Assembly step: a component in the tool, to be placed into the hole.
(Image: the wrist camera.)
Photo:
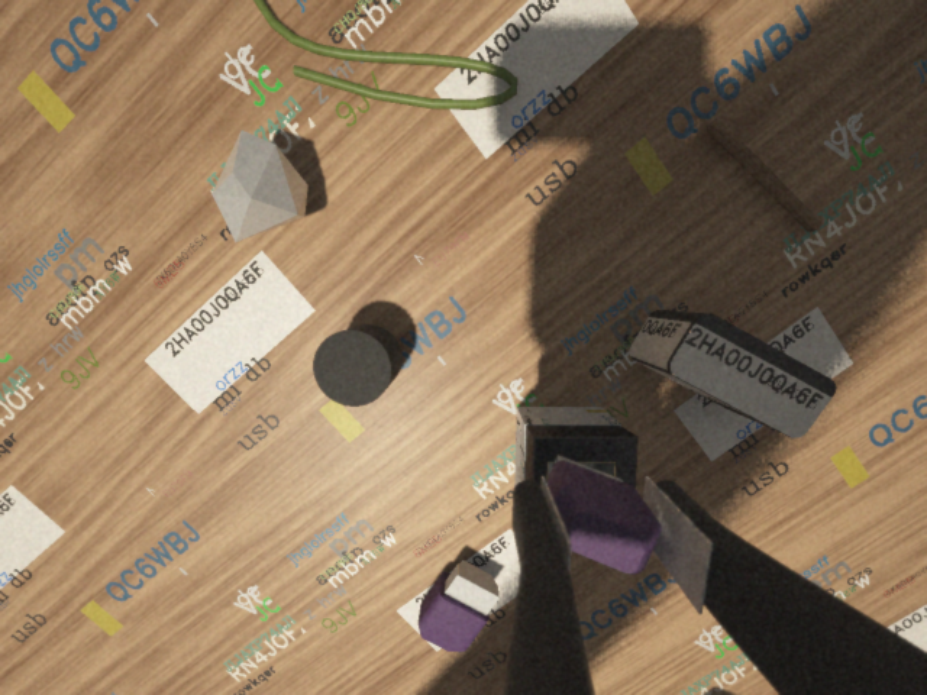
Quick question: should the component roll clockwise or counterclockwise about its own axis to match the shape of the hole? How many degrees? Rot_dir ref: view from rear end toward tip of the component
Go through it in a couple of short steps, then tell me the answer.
Across its tip, its midline runs from [551, 469] to [615, 494]
Matched to the hole, that would run from [549, 479] to [617, 484]
So it's rolled about 19° clockwise
So: Counterclockwise, 19°
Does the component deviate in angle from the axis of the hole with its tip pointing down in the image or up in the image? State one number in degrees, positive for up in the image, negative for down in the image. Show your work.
Tip at [582, 481]
30 mm back along its center line: [600, 528]
If it were straight, that would be at [621, 530]
The difference has a component of 1.6 px up in the image
At about 3.86 px/mm, that's 1.6 / 3.86 = 0.4 mm
Its rear end leans asin(0.4 / 30) = 1° that way, so its tip points down in the image
So: -1
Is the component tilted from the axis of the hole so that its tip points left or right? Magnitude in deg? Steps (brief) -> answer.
Tip at [582, 481]
30 mm back along its center line: [600, 528]
If it were straight, that would be at [621, 530]
The difference has a component of 20.0 px left
At about 4.03 px/mm, that's 20.0 / 4.03 = 5.0 mm
Its rear end leans asin(5.0 / 30) = 10° that way, so its tip points right
So: Right, 10°
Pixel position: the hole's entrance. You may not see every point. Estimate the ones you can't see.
[581, 479]
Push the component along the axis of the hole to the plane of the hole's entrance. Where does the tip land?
[581, 479]
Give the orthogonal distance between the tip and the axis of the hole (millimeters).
0.0 mm
